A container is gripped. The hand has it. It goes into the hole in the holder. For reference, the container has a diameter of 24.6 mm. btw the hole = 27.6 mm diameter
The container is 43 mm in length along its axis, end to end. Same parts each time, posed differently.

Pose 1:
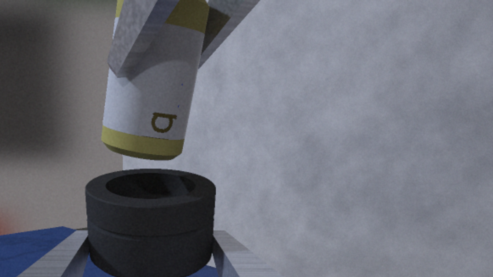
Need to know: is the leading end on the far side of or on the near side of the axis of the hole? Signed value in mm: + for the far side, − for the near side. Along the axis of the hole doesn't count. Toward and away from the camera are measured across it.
+2
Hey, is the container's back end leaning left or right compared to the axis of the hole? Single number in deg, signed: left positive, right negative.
-9
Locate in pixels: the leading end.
[140, 151]
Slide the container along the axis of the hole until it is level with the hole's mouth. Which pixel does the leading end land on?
[141, 182]

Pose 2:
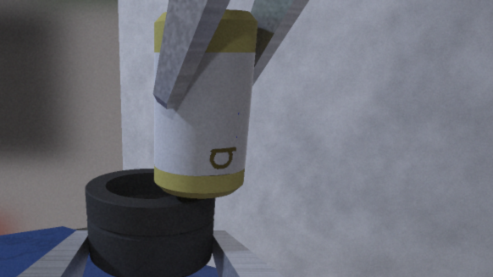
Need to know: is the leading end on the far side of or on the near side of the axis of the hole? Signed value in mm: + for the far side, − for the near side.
-11
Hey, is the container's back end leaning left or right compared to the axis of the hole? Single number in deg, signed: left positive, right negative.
0
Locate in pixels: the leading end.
[198, 187]
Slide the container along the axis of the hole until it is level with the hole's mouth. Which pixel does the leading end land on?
[197, 196]

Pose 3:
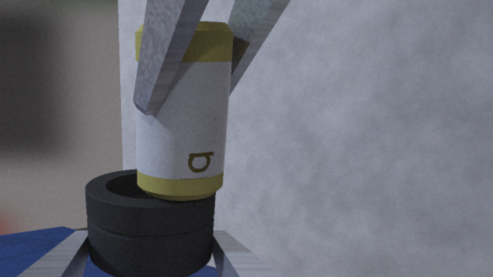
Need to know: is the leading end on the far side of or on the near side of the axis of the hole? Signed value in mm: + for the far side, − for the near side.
-7
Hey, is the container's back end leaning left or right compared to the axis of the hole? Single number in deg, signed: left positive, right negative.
0
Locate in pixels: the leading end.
[179, 189]
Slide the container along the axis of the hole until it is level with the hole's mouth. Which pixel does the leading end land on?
[179, 191]

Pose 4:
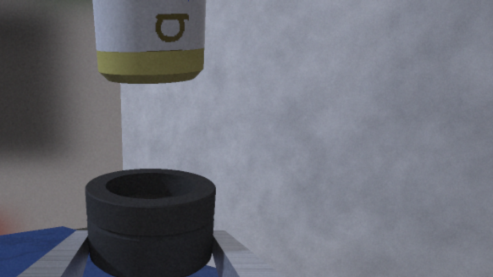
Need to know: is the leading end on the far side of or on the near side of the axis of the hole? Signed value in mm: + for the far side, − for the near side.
-19
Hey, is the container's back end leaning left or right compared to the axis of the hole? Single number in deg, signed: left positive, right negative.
+1
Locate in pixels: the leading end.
[151, 78]
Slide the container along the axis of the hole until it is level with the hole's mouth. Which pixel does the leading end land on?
[151, 205]

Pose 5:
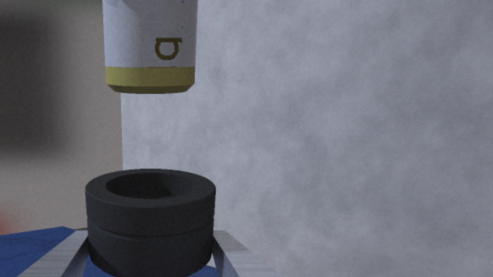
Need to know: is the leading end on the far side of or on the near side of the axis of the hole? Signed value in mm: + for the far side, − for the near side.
0
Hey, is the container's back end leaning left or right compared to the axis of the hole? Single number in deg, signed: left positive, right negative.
0
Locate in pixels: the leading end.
[150, 90]
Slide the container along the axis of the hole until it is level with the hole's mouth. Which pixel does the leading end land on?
[150, 184]

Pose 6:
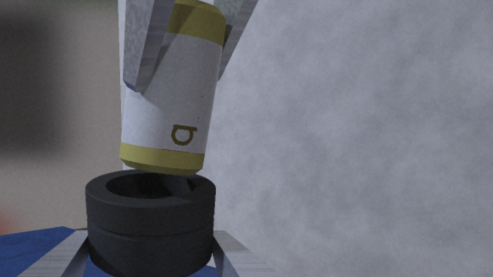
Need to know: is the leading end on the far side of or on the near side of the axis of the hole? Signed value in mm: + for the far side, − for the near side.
-3
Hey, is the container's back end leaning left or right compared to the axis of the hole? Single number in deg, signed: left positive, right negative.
-7
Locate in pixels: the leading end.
[160, 169]
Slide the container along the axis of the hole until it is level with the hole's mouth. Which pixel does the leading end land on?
[159, 187]

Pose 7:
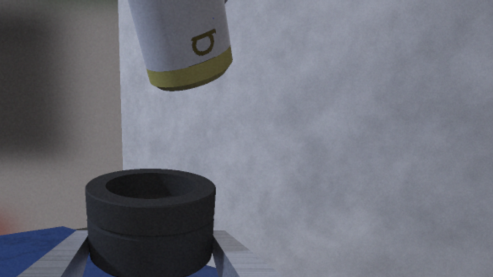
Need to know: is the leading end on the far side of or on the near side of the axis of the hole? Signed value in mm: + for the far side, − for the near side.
+8
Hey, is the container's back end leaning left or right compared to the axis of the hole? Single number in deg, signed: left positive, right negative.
+15
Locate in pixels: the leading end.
[191, 76]
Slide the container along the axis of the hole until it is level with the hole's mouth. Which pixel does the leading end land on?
[188, 177]
